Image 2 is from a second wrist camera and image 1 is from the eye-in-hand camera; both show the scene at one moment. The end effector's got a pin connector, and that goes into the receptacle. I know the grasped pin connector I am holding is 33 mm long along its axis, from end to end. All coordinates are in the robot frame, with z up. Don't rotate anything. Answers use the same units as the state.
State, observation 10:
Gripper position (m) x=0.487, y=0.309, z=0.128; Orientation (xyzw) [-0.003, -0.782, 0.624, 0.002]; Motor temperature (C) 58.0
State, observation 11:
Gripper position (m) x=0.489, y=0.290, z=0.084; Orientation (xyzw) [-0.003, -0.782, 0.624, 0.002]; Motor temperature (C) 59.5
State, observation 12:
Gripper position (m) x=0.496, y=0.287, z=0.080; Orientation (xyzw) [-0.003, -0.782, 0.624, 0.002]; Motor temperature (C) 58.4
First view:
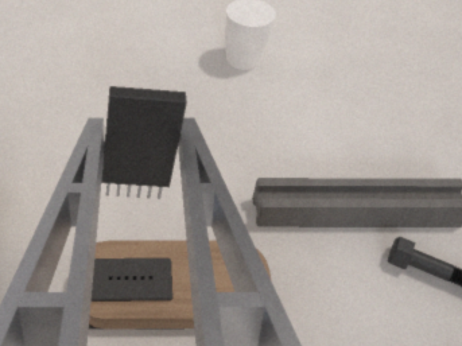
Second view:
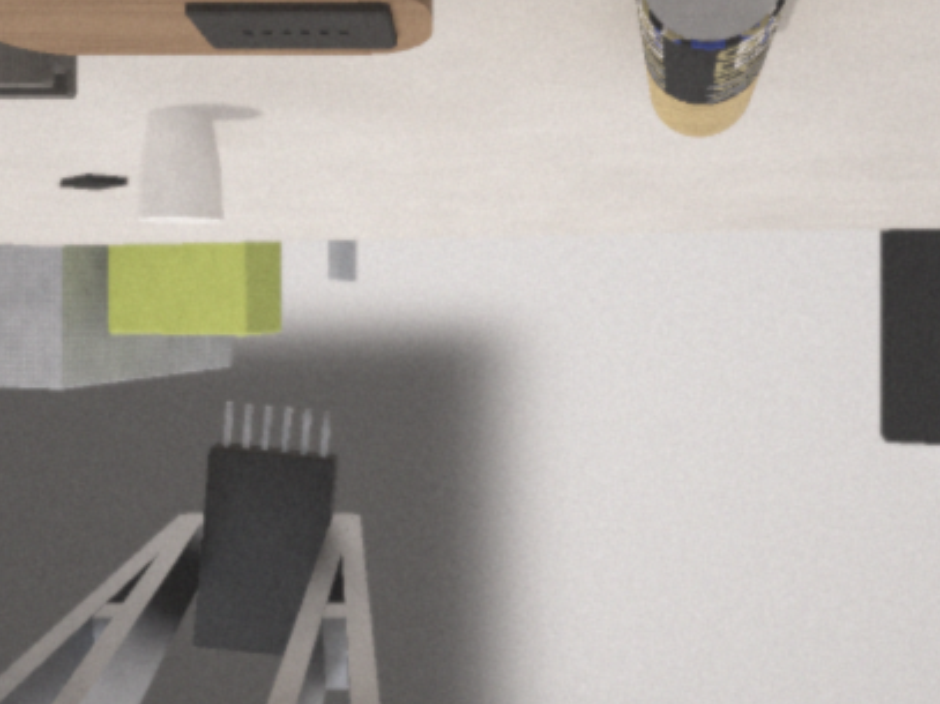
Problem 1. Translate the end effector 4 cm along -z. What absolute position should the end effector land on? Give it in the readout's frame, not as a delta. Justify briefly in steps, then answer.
Now at x=0.496, y=0.287, z=0.080
Move by x=0.000, y=0.000, z=-0.040
x: 0.496 + 0.000 = 0.496
y: 0.287 + 0.000 = 0.287
z: 0.080 - 0.040 = 0.040
Final answer: x=0.496, y=0.287, z=0.040
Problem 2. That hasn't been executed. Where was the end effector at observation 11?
x=0.489, y=0.290, z=0.084
